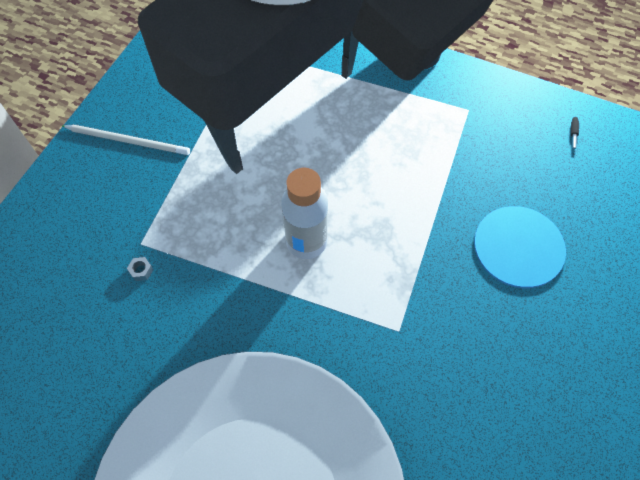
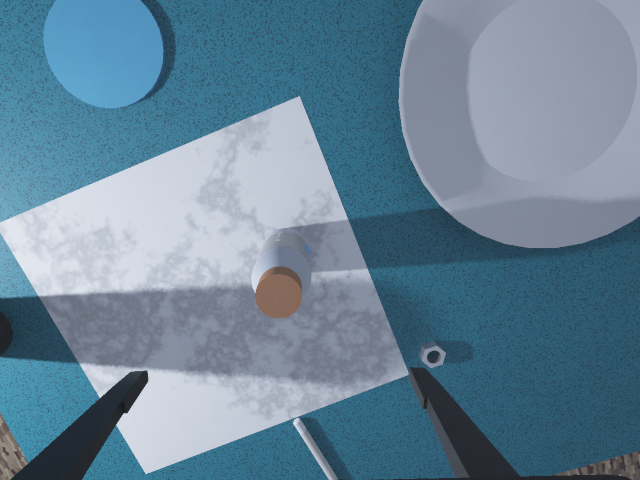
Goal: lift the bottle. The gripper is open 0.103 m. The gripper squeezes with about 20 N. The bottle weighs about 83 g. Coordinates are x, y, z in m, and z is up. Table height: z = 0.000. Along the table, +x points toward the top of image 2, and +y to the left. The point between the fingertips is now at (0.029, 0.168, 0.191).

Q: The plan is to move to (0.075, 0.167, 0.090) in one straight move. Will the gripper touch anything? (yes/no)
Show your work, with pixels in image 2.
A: Path of the gripper's tip: (279, 373) to (288, 215)
Height above the table: 0.191 m to 0.090 m
Nothing is in the way.
Answer: no

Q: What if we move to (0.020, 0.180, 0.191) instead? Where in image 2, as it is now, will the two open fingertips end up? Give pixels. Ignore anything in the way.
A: (118, 396) and (376, 392)

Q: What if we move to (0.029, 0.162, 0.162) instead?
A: (182, 340) and (404, 338)
